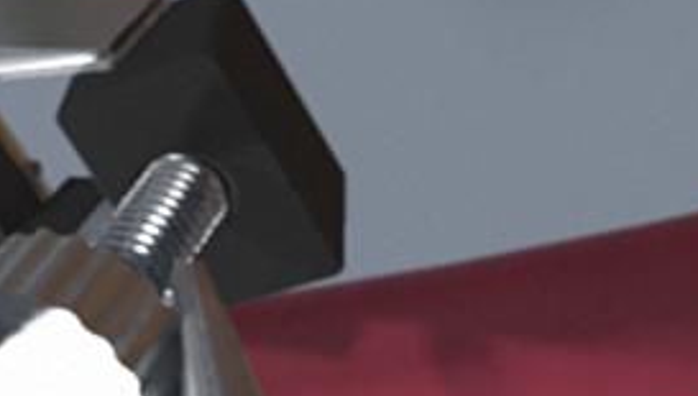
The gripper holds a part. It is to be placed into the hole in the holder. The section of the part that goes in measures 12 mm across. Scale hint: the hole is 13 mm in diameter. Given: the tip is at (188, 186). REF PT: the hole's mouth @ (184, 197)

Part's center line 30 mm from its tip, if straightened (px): (154, 338)
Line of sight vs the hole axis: 38°
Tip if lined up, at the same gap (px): (181, 212)
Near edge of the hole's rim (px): (192, 162)
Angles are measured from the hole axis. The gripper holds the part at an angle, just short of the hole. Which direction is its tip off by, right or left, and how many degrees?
Right, 17 degrees
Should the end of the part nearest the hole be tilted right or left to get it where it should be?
left
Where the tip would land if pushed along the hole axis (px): (192, 172)
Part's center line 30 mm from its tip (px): (83, 329)
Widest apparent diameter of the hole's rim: 91 px
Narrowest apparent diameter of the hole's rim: 70 px
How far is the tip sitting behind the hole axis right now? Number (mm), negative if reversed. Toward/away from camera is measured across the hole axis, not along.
-4.7
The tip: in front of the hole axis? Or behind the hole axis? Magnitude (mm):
In front, 4.7 mm
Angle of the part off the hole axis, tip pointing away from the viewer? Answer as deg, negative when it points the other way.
-7
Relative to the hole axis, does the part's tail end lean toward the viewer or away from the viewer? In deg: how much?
Away, 7°
